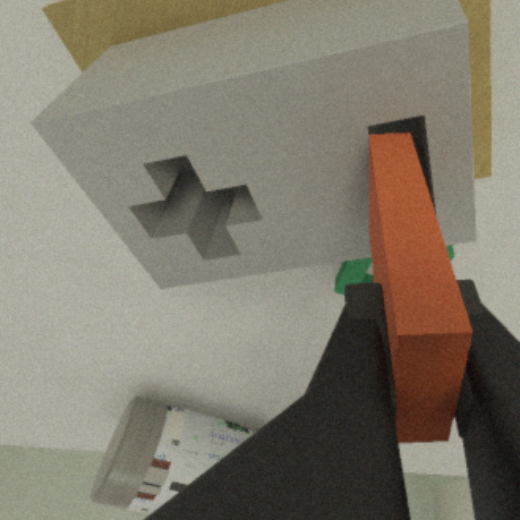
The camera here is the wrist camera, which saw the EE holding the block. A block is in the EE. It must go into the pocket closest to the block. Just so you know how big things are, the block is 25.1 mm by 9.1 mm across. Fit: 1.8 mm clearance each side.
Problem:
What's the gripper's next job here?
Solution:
Swing the block's tail end 3 degrees left and 5 degrees away from the camera, pivoting on its tip. Turn it 11 degrees counterclockwise, as seen from its tail end. Move the block 4.2 mm right. Then push it straight in.
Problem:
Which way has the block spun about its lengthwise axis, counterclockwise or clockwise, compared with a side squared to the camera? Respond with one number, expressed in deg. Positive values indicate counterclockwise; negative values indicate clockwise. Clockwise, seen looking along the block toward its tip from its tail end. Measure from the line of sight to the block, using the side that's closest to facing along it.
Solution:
-11
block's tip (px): x=387, y=184
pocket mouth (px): x=404, y=175
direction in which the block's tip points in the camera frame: [-0.03, -0.65, 0.76]
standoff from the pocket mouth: 2.5 mm
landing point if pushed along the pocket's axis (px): x=387, y=178
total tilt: 6 degrees
